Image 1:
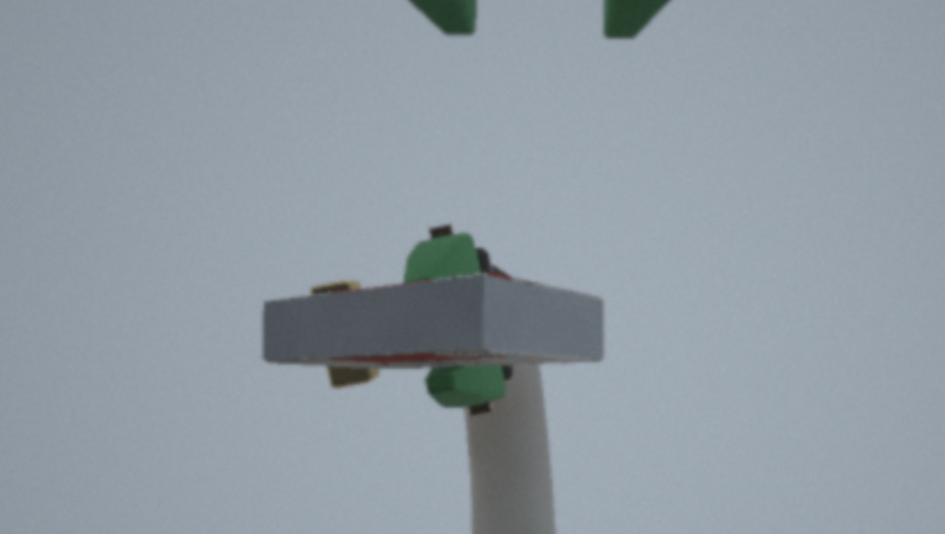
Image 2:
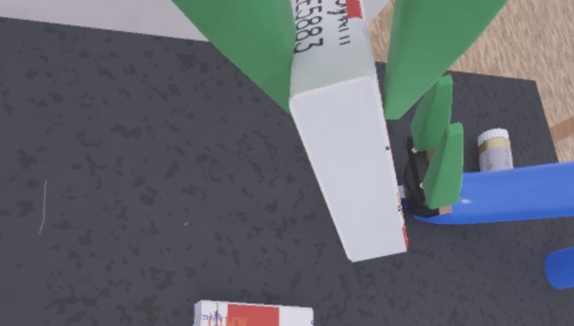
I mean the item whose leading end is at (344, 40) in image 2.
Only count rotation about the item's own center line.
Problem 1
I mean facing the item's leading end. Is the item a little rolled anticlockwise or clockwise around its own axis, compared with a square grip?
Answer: Clockwise

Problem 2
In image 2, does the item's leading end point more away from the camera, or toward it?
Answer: Away

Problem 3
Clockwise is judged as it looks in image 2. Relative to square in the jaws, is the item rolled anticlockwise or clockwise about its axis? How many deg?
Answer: 14 deg anticlockwise
